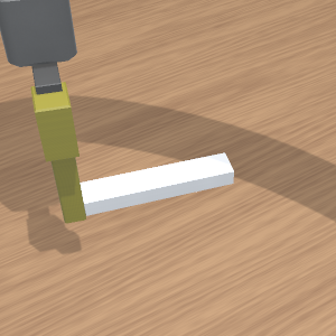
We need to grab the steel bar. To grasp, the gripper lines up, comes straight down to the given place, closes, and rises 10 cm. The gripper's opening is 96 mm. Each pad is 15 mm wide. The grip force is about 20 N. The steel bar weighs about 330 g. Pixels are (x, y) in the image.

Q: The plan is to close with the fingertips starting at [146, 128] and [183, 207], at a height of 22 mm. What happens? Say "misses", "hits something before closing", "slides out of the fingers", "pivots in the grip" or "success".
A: misses
